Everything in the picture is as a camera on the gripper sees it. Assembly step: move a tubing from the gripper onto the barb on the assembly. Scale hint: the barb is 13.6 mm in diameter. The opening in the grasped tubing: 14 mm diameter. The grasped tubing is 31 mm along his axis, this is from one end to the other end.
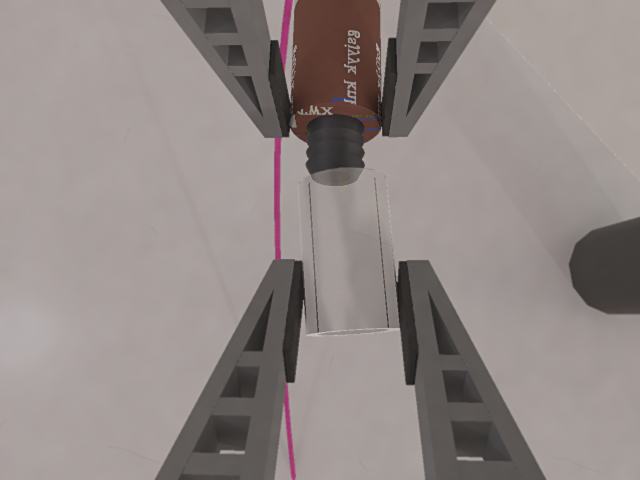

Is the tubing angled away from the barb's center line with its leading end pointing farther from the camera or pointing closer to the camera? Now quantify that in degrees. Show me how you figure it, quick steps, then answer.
If it were straight, the tubing would be seen about 68° from end-on
It's seen about 71° from end-on
Its tail end leans 71 - 68 = 3° farther from the camera, so its leading end points closer to the camera
=> closer, 3°
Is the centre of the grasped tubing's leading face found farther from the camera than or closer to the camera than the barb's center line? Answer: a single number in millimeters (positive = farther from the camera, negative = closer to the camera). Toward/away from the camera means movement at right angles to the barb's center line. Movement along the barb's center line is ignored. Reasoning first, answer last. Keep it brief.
Leading end at x=342, y=183, barb at x=334, y=177
Gap along the axis ≈ 4.9 mm
Pushed straight on, it lands at x=342, y=161
Its miss has a component of 15.6 px closer to the camera
Scale that way ≈ 1.87 px/mm
Offset = 15.6 / 1.87 = 8.3 mm
=> -8.3
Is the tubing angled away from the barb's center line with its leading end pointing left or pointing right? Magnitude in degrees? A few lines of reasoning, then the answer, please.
Leading end at x=342, y=183
30 mm back along its center line: x=353, y=328
If it were straight, that would be at x=340, y=328
The difference has a component of 12.6 px right
At about 5.17 px/mm, that's 12.6 / 5.17 = 2.4 mm
Its tail end leans asin(2.4 / 30) = 5° that way, so its leading end points left
=> left, 5°
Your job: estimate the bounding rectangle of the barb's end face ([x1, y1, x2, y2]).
[311, 167, 358, 186]
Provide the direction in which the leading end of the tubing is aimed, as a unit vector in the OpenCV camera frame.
[-0.06, -0.97, 0.23]
